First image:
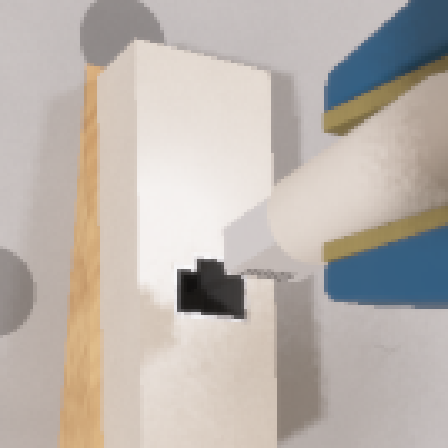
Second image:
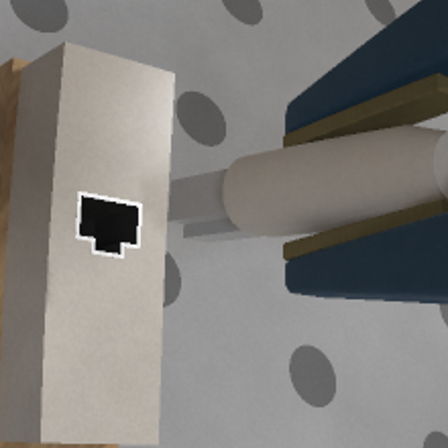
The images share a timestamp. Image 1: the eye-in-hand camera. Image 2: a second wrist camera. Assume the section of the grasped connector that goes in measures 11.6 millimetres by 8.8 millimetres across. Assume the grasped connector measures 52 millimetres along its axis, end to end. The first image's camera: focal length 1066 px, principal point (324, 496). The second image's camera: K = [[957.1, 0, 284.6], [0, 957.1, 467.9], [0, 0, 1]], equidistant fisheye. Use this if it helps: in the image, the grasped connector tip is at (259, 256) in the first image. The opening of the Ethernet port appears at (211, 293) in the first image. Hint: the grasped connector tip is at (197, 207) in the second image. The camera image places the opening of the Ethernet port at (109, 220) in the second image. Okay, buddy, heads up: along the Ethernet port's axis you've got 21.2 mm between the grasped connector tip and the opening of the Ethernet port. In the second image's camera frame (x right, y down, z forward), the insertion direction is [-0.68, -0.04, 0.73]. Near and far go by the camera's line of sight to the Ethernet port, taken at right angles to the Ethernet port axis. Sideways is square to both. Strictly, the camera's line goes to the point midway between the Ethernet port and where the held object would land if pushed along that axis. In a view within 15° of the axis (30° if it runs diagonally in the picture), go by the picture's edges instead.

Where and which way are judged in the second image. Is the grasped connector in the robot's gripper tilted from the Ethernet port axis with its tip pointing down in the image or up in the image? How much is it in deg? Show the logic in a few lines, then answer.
Tip at (197, 207)
50 mm back along its center line: (447, 171)
If it were straight, that would be at (447, 147)
The difference has a component of 23.3 px down in the image
At about 8.0 px/mm, that's 23.3 / 8.0 = 2.9 mm
Its rear end leans asin(2.9 / 50) = 3° that way, so its tip points up in the image
Answer: up, 3°
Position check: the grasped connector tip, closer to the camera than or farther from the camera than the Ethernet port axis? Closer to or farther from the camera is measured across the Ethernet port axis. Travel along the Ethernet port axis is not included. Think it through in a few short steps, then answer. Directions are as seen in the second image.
The second image: tip at (197, 207), Ethernet port at (109, 220)
The first image: tip at (259, 256), Ethernet port at (211, 293)
Let g be the gap along the axis, d the offset away from the second image's camera, and s the offset downward in the second image
s ≈ 1.9 mm
In the second image it looks 14.1 mm out along the axis: 0.56 g + 0.83 d - 0.01 s = 14.1
In the first image it looks 8.5 mm out along the axis: 0.5 g - 0.86 d + 0.07 s = 8.5
Solving: g = 21.3 mm, d = 2.6 mm
Answer: farther
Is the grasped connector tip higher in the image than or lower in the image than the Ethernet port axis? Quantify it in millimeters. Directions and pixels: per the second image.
lower, 1.9 mm
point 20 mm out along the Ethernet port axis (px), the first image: (273, 266)
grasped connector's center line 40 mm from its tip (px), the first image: (432, 152)
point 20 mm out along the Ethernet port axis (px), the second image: (177, 200)
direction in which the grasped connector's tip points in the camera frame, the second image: [-0.68, -0.11, 0.72]
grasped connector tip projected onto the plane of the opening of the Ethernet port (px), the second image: (123, 227)
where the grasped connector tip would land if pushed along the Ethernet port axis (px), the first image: (194, 287)
